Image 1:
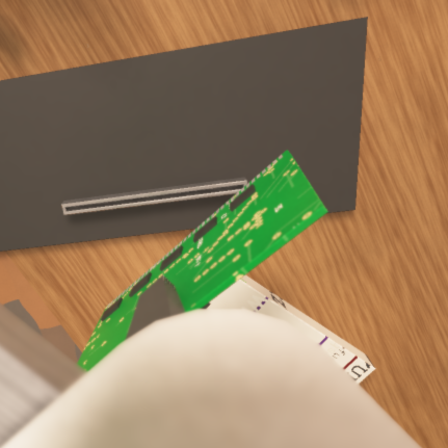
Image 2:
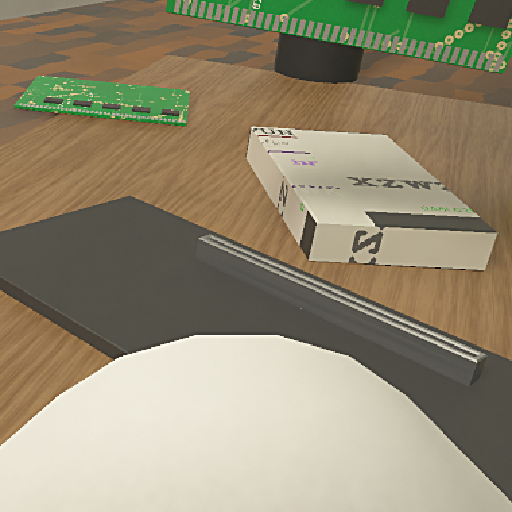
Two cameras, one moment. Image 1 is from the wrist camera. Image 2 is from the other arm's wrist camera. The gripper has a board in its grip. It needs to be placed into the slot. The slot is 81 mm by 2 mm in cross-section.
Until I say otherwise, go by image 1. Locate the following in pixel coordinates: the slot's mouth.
[152, 198]
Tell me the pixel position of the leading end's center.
[187, 238]
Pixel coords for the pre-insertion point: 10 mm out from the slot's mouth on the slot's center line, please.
[151, 204]
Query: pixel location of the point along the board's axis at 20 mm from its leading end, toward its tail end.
[182, 260]
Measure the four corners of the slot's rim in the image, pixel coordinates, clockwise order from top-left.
[68, 207], [240, 185], [240, 189], [69, 211]
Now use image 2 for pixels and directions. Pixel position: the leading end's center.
[330, 41]
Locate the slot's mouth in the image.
[326, 289]
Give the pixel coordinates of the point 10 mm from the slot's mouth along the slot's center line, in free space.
[335, 254]
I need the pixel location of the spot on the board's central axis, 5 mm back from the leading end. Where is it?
[337, 20]
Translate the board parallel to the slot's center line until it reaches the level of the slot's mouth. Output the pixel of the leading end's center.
[282, 269]
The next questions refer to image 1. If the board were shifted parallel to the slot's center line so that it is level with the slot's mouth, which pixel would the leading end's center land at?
[183, 194]
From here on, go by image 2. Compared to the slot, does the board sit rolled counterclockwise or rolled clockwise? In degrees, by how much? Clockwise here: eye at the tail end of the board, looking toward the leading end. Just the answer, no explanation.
37° counterclockwise
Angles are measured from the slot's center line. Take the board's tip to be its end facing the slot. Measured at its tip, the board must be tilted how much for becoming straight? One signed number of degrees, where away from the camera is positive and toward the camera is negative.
-4°
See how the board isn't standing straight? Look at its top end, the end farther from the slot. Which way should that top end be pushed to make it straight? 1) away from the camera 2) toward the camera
1
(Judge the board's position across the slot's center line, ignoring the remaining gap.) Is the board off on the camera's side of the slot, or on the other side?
the other side
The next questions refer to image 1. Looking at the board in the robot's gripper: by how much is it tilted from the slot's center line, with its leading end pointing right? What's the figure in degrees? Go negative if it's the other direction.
6
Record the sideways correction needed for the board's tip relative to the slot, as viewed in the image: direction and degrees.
Left, 6°
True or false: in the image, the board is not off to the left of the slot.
True
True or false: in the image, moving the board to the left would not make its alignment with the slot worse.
True
